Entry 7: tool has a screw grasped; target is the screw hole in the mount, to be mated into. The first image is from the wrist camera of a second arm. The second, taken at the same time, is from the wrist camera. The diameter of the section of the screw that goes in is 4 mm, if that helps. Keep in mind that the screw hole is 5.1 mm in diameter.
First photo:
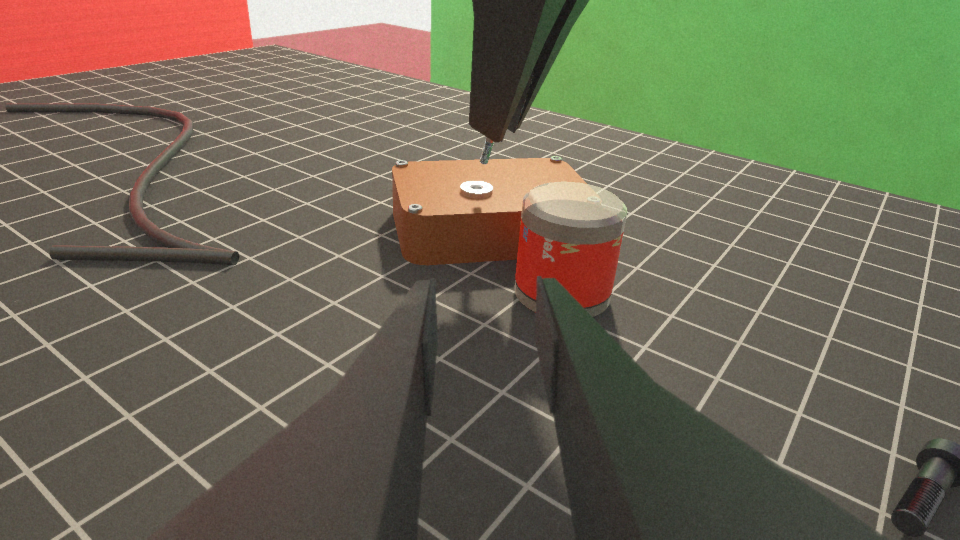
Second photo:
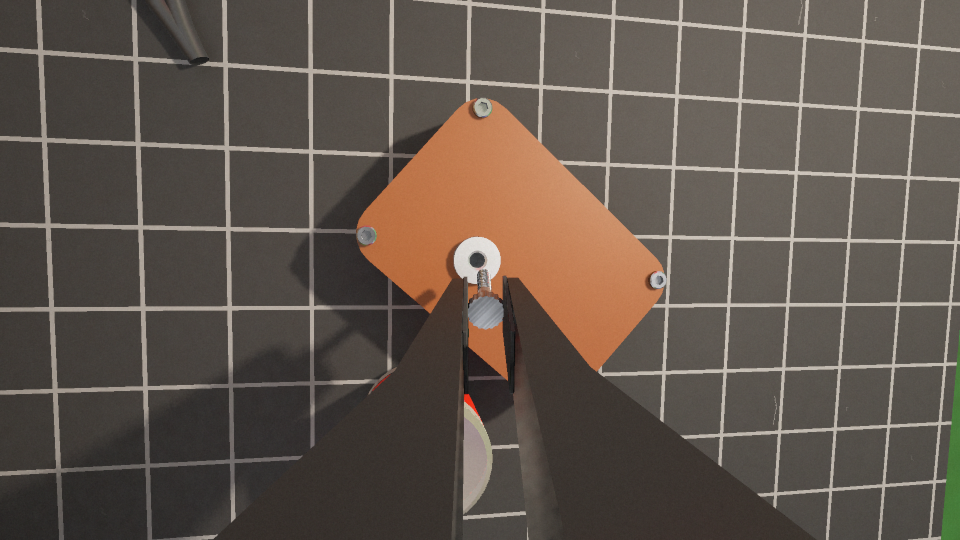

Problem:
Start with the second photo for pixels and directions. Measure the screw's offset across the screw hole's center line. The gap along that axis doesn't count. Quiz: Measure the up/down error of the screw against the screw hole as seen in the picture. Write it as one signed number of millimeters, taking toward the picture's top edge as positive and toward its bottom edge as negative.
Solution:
-3.4 mm
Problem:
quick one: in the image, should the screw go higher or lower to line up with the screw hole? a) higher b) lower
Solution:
a
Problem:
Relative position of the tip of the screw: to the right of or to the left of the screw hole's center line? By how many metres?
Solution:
left, 0.0004 m
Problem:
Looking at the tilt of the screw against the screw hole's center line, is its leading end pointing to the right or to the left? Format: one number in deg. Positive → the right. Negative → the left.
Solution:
8
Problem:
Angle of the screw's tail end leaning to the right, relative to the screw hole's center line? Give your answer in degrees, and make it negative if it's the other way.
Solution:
-8
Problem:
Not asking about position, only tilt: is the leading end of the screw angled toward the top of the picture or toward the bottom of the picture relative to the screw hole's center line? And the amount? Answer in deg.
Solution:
up, 19°
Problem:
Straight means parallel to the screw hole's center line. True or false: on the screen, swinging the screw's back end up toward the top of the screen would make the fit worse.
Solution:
False
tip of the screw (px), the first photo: [483, 162]
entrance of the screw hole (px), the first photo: [476, 186]
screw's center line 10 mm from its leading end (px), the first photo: [488, 144]
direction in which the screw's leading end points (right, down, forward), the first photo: [-0.22, 0.65, 0.73]
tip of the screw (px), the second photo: [483, 274]
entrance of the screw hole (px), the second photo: [477, 260]
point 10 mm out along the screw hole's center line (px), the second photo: [482, 262]
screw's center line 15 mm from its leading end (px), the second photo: [484, 296]
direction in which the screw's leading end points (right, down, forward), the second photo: [-0.02, -0.39, 0.92]
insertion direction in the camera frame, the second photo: [-0.17, -0.08, 0.98]
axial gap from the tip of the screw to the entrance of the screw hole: 0.0133 m
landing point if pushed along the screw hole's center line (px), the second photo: [476, 271]
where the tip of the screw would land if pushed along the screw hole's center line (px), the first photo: [482, 189]
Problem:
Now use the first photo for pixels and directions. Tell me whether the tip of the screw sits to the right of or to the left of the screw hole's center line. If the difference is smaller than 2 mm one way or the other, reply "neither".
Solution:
right
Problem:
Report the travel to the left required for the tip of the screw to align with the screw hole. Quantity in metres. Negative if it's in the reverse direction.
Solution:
0.0026
